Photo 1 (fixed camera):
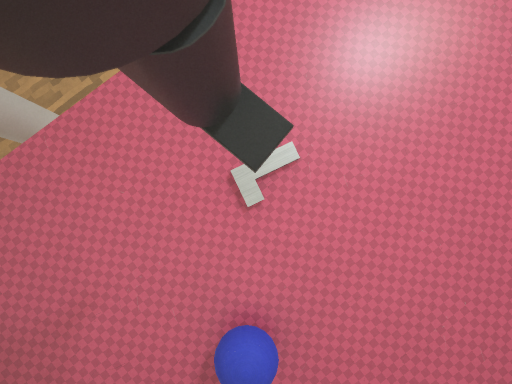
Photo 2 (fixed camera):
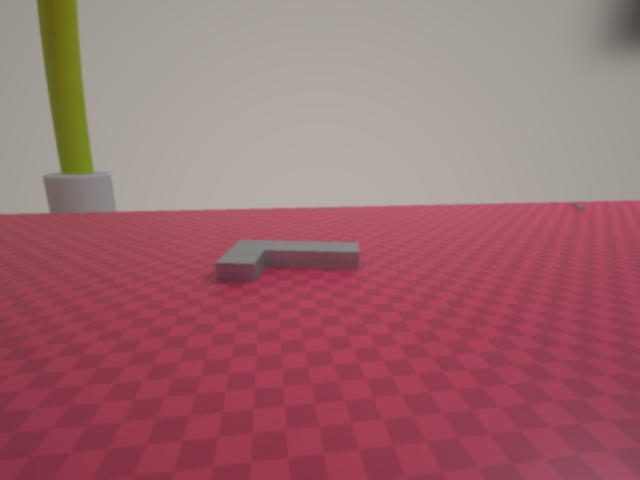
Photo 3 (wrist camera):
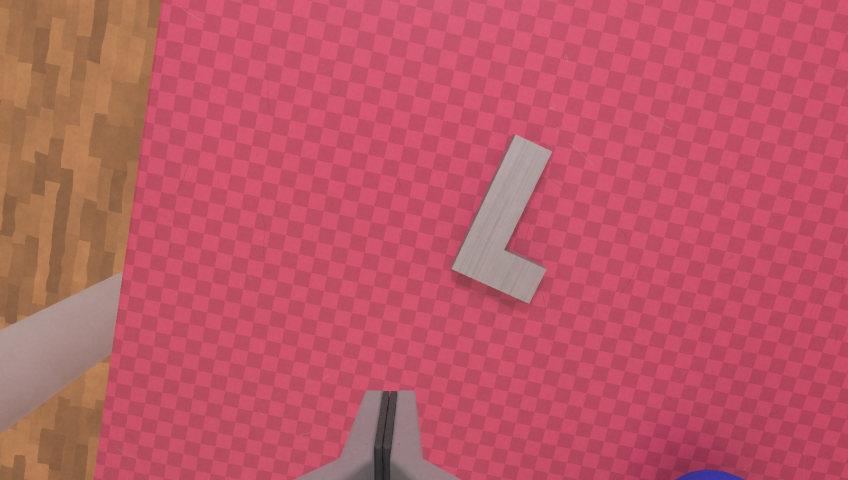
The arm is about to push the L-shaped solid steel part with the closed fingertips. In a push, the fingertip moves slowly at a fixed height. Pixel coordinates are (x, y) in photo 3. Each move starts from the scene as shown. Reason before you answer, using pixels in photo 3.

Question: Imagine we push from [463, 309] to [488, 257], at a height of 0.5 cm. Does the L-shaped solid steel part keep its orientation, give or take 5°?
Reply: Center of mass: [503, 225]
The line of the push goes through the center of mass.
That leaves almost no lever to turn it.
Answer: Yes

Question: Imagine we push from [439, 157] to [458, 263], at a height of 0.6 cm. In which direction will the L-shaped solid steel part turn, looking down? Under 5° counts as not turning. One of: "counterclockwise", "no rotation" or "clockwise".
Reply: Center of mass: [503, 225]
Looking along the push, its line passes 2.6 cm right of the center of mass.
Pushing on the right turns it counterclockwise.
Answer: counterclockwise

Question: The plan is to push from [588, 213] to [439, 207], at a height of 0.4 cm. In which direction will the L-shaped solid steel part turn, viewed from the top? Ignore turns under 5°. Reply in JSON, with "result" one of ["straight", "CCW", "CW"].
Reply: Center of mass: [503, 225]
Looking along the push, its line passes 0.8 cm right of the center of mass.
Pushing on the right turns it counterclockwise.
Answer: {"result": "CCW"}

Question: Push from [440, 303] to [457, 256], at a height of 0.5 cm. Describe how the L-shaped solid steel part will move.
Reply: Center of mass: [503, 225]
Looking along the push, its line passes 1.7 cm left of the center of mass.
Pushing on the left turns it clockwise.
Answer: It slides, and turns clockwise by about 10° (seen from above).

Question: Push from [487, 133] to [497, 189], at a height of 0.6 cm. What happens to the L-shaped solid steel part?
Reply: Center of mass: [503, 225]
The line of the push goes through the center of mass.
The fingertip meets that side 54° from head-on, so it slides along it, and the force ends up left of the center of mass.
That turns it clockwise.
Answer: It slides, and turns clockwise by about 15° (seen from above).
